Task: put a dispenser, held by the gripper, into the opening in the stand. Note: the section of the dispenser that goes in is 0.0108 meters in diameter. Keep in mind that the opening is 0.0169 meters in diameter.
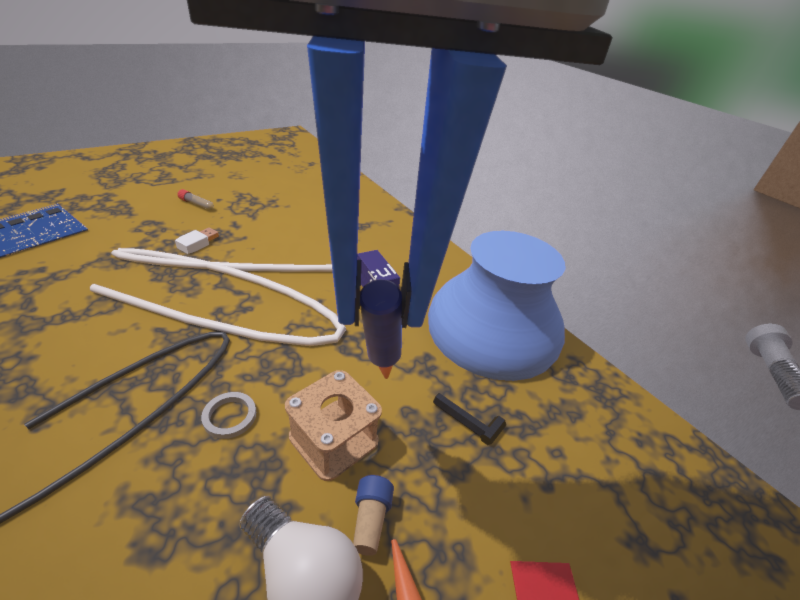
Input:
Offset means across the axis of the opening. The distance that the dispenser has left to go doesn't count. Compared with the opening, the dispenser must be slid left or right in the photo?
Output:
Left
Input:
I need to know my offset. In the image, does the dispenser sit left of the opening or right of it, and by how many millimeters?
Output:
Right of it, 23.6 mm
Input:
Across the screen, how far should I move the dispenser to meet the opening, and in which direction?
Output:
23.6 mm to the left
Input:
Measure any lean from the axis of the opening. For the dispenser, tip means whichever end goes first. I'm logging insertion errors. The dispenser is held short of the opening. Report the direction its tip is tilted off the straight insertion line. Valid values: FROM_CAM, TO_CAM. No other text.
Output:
FROM_CAM
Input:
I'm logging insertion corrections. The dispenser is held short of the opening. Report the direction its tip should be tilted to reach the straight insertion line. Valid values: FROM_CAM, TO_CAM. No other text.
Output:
TO_CAM
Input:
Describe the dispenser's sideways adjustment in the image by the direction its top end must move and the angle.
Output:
Right, 6°
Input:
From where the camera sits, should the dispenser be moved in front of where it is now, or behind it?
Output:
in front
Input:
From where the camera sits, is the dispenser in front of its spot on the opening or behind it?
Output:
behind
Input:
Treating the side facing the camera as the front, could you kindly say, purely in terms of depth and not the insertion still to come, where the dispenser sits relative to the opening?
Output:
Behind it
